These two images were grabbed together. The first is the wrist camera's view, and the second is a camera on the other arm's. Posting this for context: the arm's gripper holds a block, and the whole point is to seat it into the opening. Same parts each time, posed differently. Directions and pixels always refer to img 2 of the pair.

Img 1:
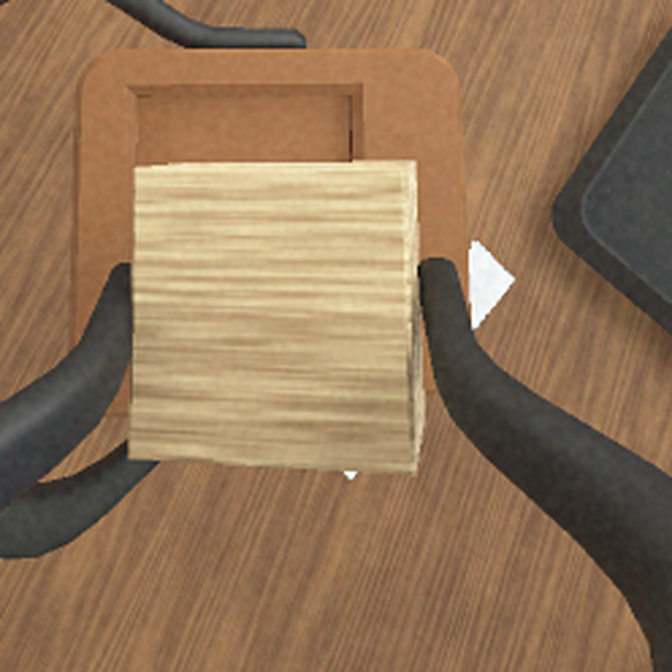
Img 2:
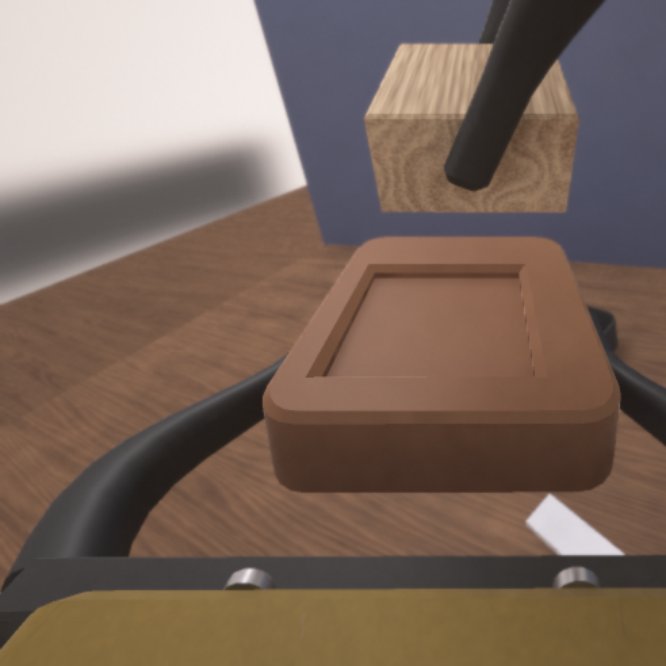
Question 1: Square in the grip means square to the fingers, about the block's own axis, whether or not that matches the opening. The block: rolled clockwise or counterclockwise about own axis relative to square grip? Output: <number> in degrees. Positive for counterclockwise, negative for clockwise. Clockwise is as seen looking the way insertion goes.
0
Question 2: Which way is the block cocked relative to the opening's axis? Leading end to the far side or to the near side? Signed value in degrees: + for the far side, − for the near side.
20
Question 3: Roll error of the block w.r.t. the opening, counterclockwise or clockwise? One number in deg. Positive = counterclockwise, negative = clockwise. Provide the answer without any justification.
0
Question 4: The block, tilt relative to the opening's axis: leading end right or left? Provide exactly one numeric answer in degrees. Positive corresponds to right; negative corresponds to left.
2

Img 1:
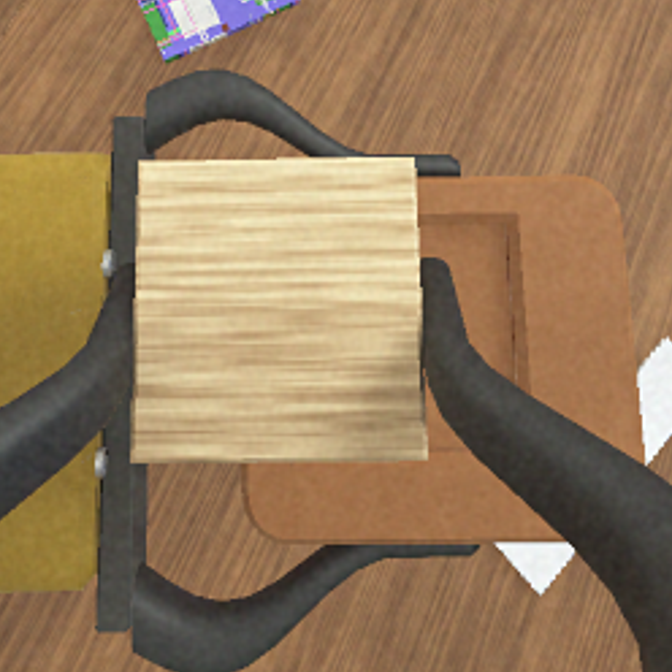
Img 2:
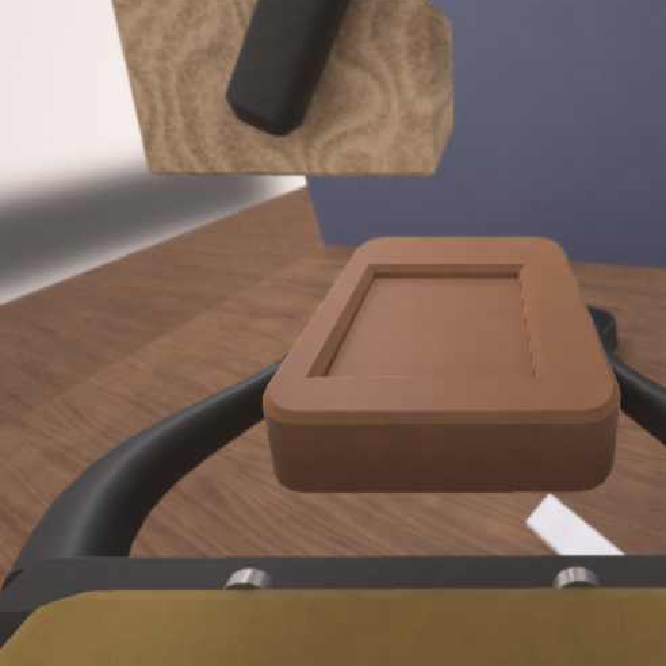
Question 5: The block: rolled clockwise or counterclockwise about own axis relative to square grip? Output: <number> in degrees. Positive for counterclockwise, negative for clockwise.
0
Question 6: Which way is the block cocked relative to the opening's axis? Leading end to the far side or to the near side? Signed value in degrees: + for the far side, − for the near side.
0
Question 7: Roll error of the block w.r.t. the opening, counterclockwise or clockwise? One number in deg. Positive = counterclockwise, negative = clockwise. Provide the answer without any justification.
0
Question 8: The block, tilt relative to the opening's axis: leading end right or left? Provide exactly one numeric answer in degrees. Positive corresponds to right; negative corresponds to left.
0

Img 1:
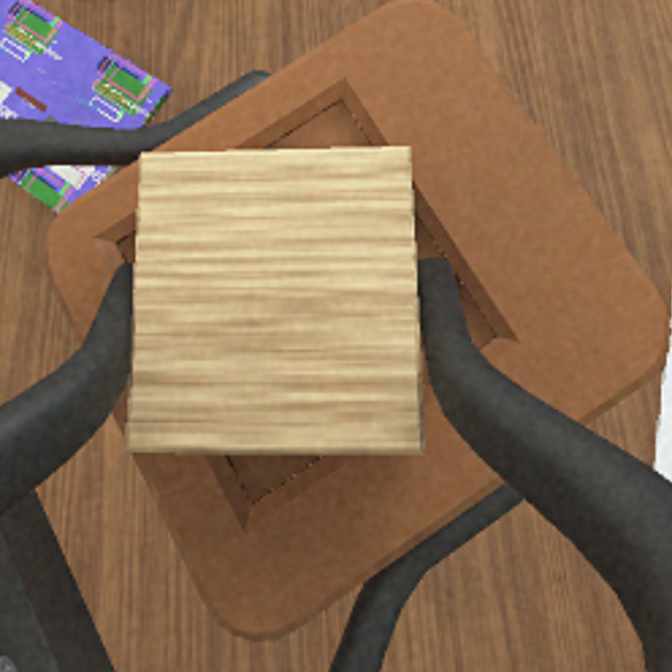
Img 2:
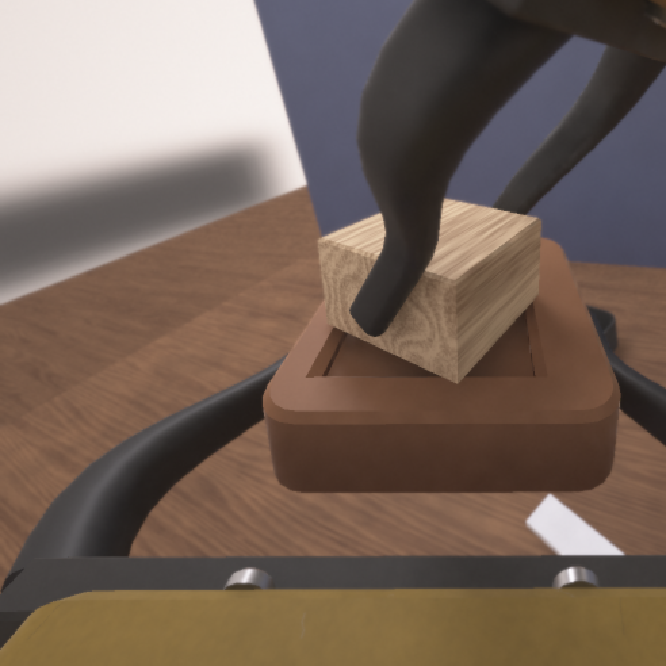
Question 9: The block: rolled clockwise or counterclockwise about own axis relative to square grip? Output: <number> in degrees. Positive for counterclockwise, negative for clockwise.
0
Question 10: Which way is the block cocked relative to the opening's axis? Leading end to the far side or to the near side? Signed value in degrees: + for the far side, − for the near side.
0
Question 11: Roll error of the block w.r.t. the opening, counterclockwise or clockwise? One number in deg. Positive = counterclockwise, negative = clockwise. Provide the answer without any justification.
-31
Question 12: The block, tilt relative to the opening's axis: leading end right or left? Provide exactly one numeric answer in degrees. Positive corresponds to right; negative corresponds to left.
0

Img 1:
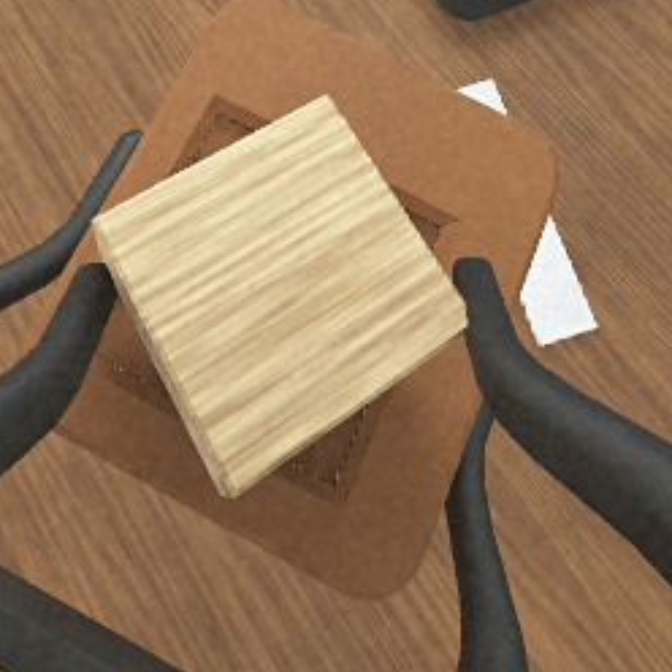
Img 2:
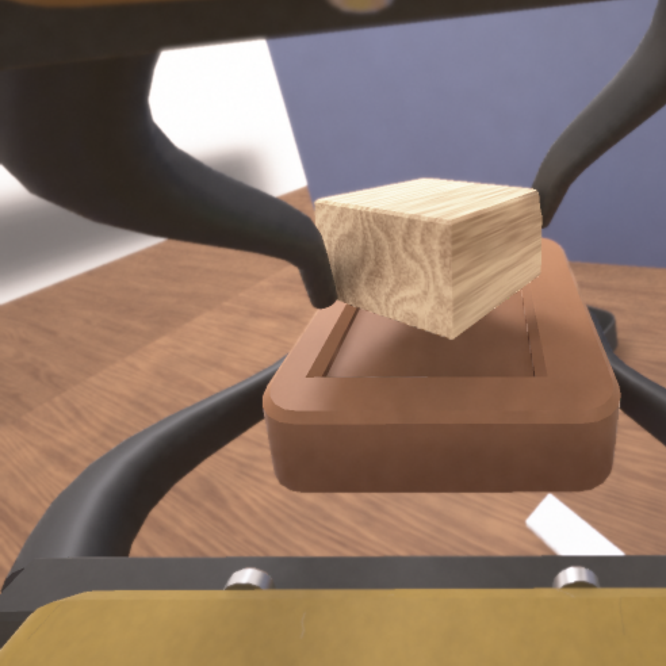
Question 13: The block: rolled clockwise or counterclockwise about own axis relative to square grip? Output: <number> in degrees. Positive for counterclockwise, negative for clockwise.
32
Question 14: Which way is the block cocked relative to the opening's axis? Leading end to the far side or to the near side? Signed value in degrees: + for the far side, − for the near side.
-7
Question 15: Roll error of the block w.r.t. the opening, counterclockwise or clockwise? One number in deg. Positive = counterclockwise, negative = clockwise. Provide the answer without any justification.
-32
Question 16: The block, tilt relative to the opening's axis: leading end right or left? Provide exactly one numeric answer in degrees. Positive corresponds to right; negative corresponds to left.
-1

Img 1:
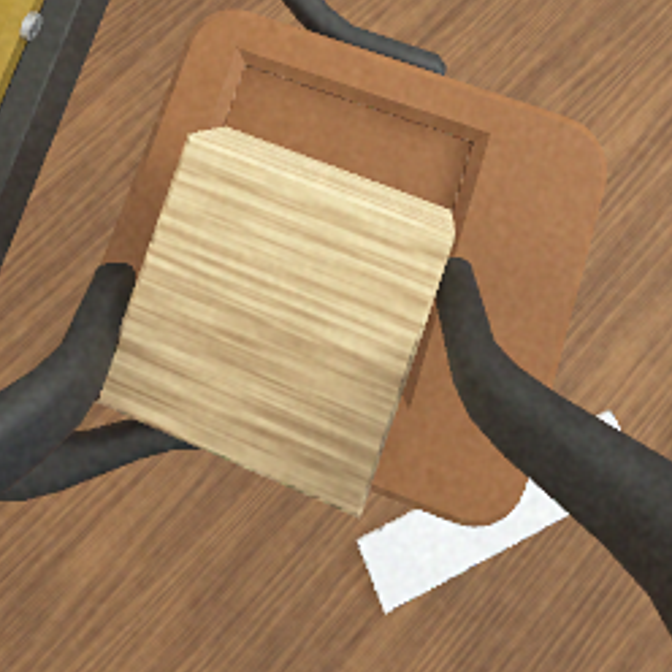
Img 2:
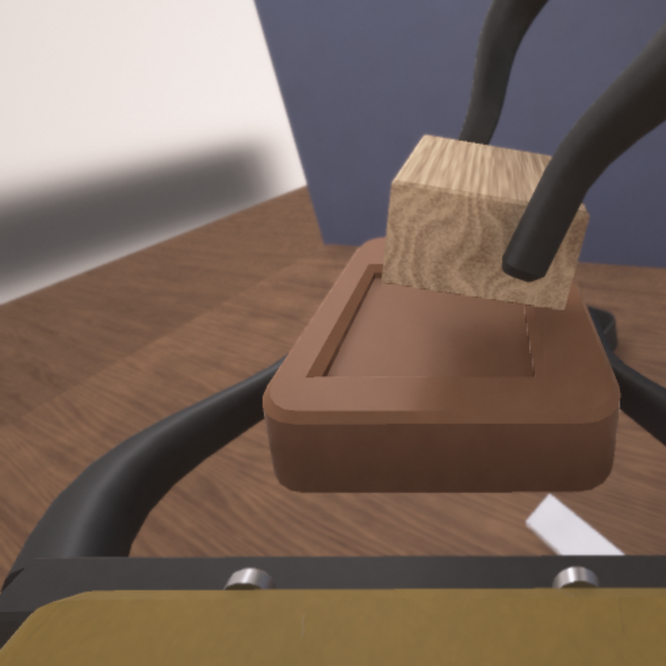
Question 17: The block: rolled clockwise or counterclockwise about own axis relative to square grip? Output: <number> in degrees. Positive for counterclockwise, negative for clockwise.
-21
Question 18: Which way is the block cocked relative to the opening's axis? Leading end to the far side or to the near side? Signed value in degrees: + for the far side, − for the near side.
4
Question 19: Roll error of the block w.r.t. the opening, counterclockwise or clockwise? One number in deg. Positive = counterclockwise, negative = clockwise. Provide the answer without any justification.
-1
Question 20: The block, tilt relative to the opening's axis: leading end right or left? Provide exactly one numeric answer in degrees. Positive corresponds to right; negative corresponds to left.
-9

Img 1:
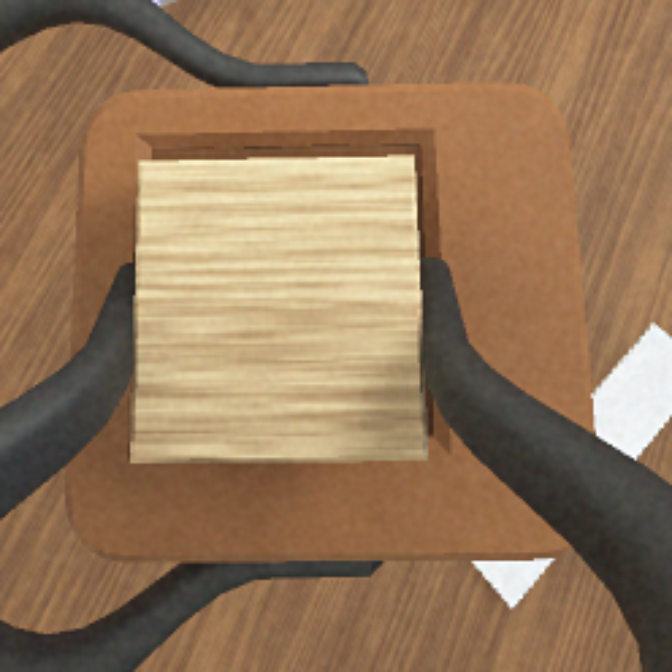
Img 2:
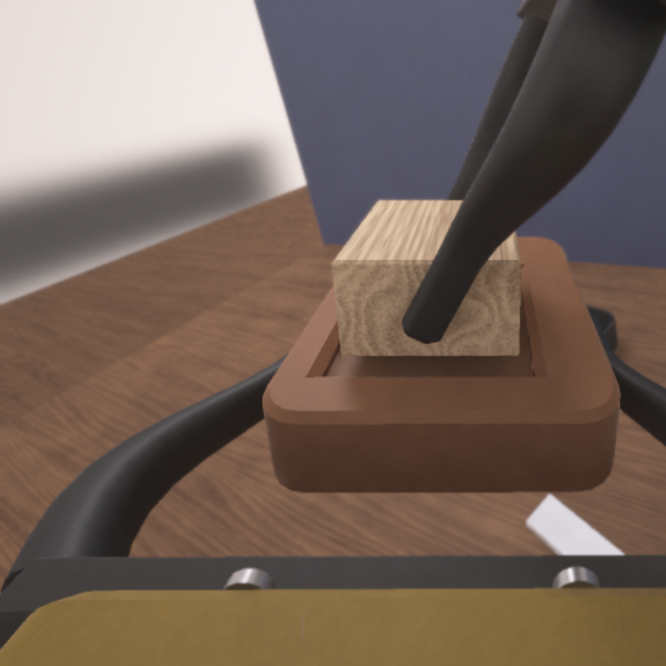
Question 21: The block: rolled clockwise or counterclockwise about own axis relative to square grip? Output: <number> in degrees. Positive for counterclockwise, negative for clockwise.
0
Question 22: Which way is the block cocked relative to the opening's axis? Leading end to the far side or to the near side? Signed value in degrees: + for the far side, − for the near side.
0
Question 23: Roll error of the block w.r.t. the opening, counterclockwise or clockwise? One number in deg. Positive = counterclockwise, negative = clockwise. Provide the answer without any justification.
0
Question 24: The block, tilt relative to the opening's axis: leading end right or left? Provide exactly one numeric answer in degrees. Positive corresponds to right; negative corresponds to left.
0
